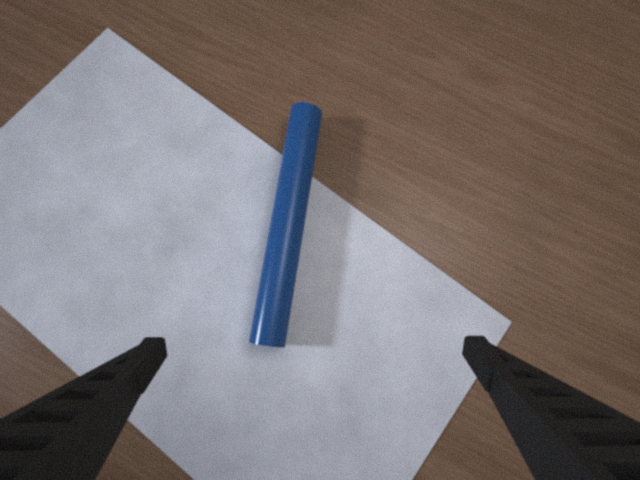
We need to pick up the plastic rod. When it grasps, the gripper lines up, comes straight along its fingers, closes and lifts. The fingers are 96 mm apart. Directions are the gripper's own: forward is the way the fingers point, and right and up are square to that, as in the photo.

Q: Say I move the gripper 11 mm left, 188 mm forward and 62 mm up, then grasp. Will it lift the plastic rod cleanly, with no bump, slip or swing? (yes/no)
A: no

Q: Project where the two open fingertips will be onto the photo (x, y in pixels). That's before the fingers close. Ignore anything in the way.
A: [238, 132] and [362, 133]

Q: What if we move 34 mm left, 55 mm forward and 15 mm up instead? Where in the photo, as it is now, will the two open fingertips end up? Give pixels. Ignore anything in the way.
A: [136, 248] and [345, 247]

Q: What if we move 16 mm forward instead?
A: [184, 321] and [445, 320]

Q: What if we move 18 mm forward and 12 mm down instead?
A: [189, 345] and [440, 344]

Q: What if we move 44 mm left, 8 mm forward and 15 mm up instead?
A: [37, 294] and [327, 293]

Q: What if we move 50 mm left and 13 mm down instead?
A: [20, 380] and [309, 378]

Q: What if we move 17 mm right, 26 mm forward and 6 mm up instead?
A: [236, 294] and [481, 293]

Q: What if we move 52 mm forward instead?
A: [211, 280] and [418, 279]

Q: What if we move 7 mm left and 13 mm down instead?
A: [150, 379] and [436, 378]
